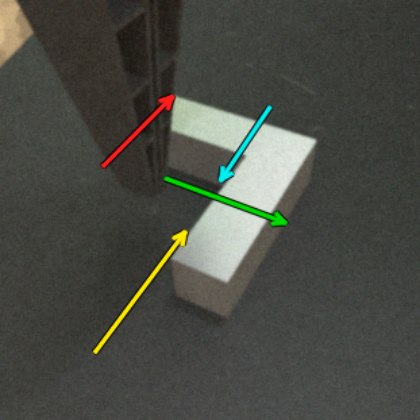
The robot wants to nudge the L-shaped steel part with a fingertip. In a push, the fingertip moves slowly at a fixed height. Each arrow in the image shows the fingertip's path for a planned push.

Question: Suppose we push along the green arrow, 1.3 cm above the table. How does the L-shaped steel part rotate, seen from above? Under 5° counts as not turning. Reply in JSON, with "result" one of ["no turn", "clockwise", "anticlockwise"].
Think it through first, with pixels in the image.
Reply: The push goes from (166, 178) to (284, 222).
In the image, it goes mostly right.
The center of mass is at (227, 180).
The push's line passes below the center of mass.
Pushing right, below the center of mass, turns it counterclockwise.
Answer: {"result": "anticlockwise"}
